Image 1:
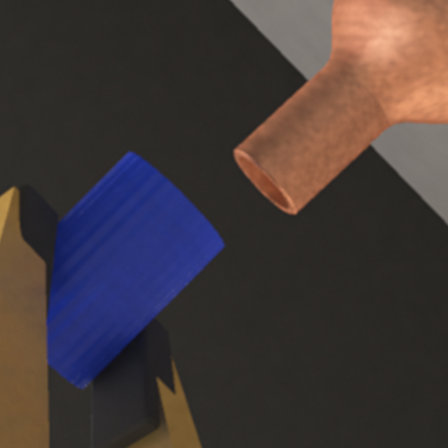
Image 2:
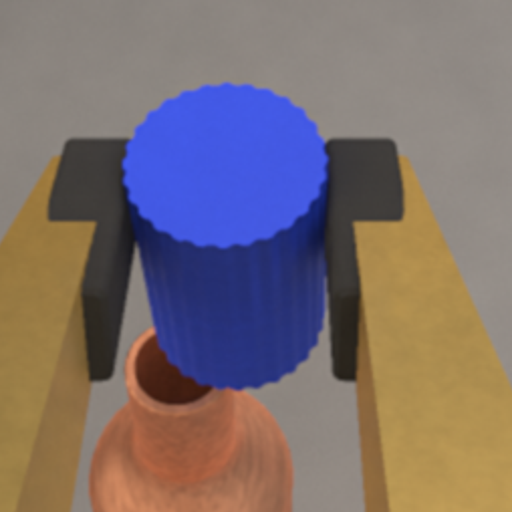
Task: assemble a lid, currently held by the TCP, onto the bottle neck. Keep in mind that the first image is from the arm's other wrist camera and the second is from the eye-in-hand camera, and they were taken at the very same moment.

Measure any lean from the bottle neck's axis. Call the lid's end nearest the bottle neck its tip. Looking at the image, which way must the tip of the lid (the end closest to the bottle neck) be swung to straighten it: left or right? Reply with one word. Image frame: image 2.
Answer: left

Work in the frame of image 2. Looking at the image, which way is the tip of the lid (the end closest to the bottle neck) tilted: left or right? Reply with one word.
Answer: right

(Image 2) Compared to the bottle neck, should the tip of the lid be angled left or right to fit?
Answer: Left.

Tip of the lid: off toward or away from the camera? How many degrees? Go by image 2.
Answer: Away, 1.9°

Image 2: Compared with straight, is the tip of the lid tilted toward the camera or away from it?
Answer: The tip is tilted 1.9° away from the camera.

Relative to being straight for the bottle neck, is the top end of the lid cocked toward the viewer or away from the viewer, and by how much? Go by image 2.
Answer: Toward the viewer, 1.9°

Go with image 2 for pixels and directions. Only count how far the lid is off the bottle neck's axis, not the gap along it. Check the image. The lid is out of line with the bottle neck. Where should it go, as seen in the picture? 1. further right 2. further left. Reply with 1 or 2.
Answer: 2
